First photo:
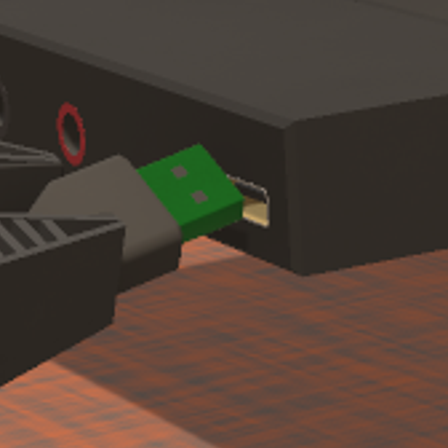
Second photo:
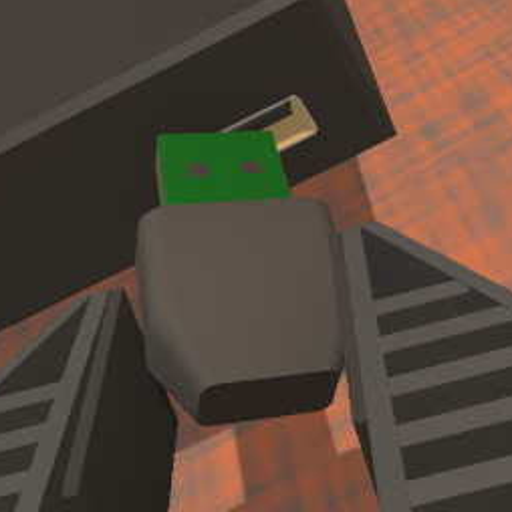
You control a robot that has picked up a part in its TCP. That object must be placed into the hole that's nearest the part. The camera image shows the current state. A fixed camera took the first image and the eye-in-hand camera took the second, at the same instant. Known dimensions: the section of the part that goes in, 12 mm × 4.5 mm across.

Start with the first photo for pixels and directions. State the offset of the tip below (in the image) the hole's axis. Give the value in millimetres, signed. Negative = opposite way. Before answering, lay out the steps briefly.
Tip at [221, 180], hole at [245, 200]
Gap along the axis ≈ 1.7 mm
Pushed straight in, it lands at [232, 179]
Its miss has a component of 23.7 px toward the top of the picture
Scale that way ≈ 7.09 px/mm
Offset = 23.7 / 7.09 = 3.3 mm
Answer: -3.3
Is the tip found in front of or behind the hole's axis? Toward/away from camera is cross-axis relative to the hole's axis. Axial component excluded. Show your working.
The first photo: tip at [221, 180], hole at [245, 200]
The second photo: tip at [213, 147], hole at [254, 139]
Let g be the gap along the axis, d the offset away from the first photo's camera, and s the offset downward in the first photo
s ≈ -3.3 mm
In the first photo it looks 2.9 mm out along the axis: 0.89 g + 0.45 d = 2.9
In the second photo it looks -4.4 mm across the axis (right is positive): -0.79 d + 0.61 s = -4.4
Solving: g = 1.7 mm, d = 3.0 mm
Answer: Behind
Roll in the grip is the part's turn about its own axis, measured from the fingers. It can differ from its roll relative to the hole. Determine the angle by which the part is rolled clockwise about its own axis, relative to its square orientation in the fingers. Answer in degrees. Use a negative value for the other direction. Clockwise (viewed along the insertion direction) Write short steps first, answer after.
Across its tip, its midline runs from [199, 153] to [244, 209]
Square in the fingers, that would run from [199, 166] to [244, 196]
So it's rolled about 23° clockwise
Answer: +23
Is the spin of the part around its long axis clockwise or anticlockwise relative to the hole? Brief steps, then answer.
Across its tip, its midline runs from [199, 153] to [244, 209]
Matched to the hole, that would run from [201, 174] to [242, 188]
So it's rolled about 34° clockwise
Answer: Clockwise
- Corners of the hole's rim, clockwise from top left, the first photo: [224, 176], [265, 191], [267, 225], [226, 209]
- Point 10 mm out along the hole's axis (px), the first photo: [183, 212]
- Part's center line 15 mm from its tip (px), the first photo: [132, 218]
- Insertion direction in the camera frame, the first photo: [0.88, -0.18, 0.44]
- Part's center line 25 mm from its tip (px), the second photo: [258, 348]
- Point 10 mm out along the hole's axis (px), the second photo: [261, 195]
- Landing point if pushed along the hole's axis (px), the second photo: [213, 138]
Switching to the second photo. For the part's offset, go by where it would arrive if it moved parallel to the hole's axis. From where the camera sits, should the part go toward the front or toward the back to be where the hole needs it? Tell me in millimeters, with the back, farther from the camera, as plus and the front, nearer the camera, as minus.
+0.7 mm
